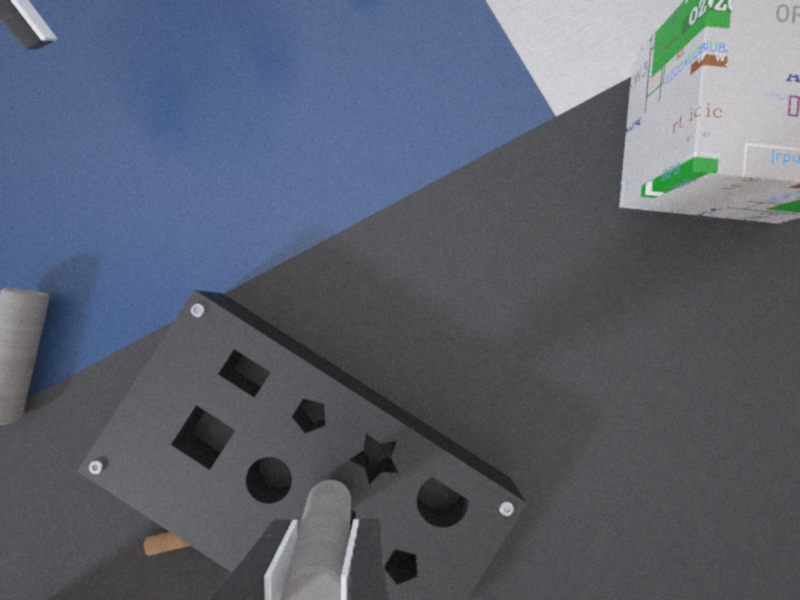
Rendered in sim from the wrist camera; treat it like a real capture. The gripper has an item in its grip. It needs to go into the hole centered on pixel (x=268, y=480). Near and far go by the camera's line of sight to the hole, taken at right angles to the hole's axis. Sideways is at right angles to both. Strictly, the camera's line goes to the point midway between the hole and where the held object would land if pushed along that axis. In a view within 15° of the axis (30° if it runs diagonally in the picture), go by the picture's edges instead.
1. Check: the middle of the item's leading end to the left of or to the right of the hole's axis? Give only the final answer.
Right

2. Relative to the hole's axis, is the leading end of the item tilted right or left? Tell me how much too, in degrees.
Left, 5°

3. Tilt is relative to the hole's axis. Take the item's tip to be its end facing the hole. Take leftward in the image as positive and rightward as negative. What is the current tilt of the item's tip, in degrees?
5°

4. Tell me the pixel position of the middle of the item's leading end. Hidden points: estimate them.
x=329, y=500

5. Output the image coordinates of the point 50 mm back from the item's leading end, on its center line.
x=314, y=590

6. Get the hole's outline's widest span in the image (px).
47 px

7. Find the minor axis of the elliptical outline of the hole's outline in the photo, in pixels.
46 px

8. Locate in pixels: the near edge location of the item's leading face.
x=339, y=483

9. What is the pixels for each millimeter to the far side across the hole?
2.8

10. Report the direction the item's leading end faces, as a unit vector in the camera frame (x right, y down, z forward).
[-0.08, 0.00, 1.00]

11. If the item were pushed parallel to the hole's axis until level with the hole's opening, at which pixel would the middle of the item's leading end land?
x=330, y=497

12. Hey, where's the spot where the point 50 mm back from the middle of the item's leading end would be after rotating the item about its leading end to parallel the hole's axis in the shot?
x=296, y=584

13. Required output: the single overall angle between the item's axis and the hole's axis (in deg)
5°
